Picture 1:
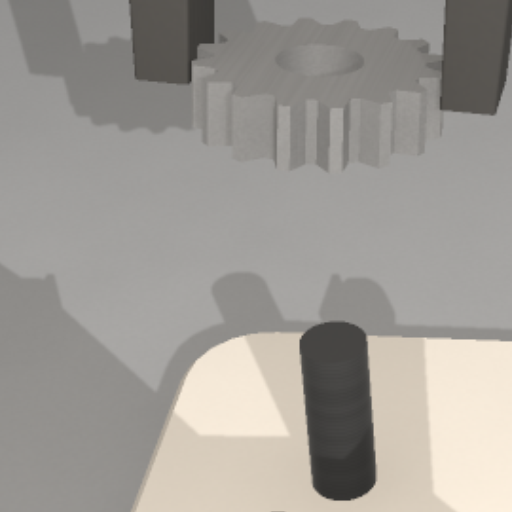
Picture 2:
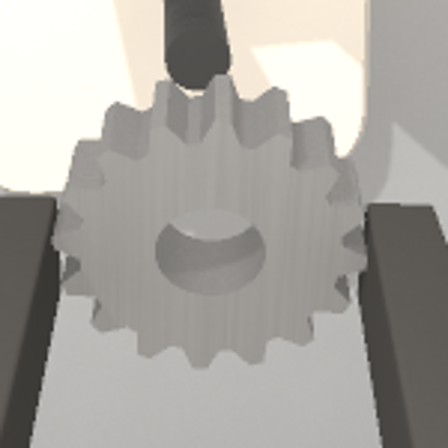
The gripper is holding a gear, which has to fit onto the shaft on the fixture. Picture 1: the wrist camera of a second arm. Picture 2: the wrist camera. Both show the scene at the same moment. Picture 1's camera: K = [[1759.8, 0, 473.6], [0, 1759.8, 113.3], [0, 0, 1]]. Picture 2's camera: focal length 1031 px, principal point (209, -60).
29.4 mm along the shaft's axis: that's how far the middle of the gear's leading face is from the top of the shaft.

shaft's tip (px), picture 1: (333, 341)
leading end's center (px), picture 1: (318, 121)
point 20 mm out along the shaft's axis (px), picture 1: (321, 200)
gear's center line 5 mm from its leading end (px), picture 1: (319, 80)
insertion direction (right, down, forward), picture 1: [0.03, 0.87, 0.50]
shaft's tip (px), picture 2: (198, 60)
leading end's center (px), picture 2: (211, 199)
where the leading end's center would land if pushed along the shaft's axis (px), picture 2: (198, 73)
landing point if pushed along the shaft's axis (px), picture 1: (335, 332)

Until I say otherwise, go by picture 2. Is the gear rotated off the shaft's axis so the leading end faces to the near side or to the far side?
near side

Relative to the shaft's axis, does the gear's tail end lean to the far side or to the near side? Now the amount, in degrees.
8° to the far side

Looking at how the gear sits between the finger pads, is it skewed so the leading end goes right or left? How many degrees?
0°

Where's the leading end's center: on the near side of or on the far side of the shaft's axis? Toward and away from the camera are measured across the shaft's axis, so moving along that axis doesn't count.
far side

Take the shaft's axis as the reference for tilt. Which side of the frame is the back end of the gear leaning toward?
Left
